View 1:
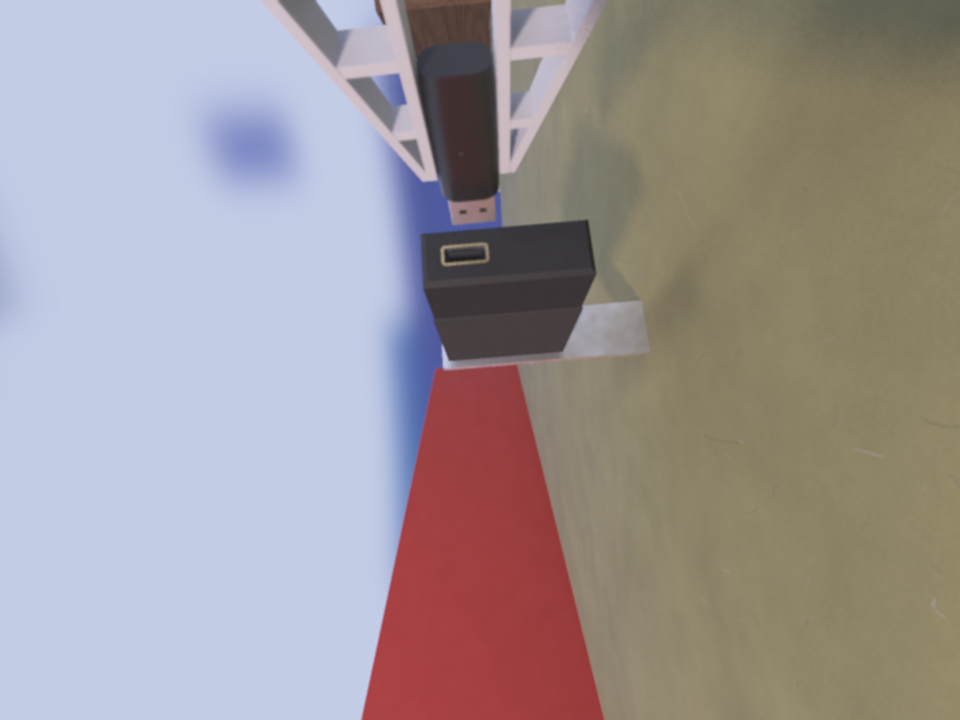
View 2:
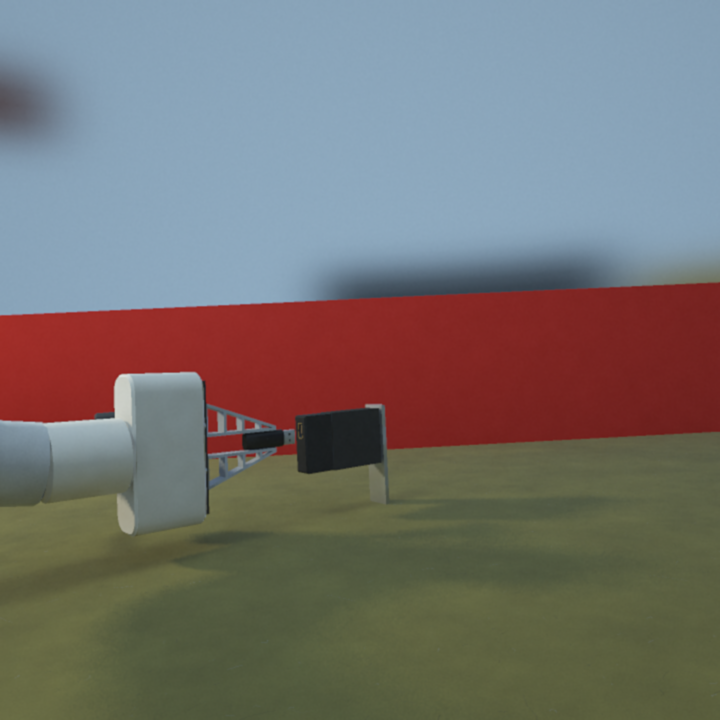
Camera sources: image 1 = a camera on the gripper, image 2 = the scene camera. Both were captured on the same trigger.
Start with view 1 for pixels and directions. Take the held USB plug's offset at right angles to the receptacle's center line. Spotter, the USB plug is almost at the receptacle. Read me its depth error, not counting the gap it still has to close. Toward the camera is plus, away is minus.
-5.6 mm
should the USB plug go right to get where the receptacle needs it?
no
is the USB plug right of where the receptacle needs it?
yes
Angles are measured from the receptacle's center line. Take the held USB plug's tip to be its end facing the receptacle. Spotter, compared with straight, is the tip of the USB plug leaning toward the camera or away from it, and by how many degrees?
Toward the camera, 3°
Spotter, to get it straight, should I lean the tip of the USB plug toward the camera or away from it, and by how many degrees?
Away from the camera, 3°
